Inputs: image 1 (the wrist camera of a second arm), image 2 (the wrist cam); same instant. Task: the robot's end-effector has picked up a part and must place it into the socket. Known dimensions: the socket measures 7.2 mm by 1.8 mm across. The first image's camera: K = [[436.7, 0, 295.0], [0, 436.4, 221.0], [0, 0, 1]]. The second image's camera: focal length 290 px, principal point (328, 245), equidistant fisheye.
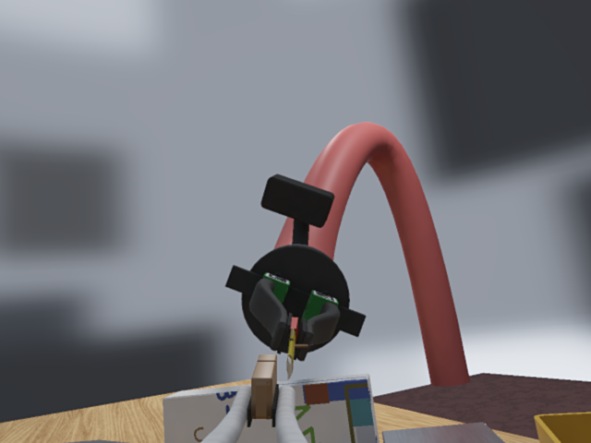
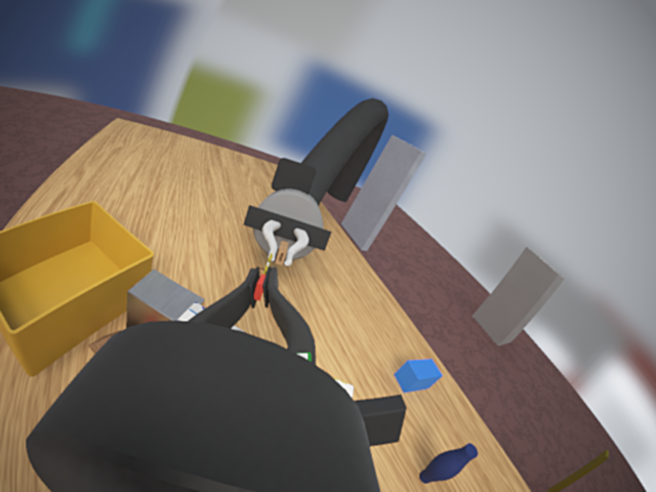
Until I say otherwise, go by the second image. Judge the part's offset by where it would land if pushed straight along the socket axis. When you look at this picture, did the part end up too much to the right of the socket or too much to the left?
left

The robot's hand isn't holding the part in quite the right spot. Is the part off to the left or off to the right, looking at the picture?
It's off to the left.
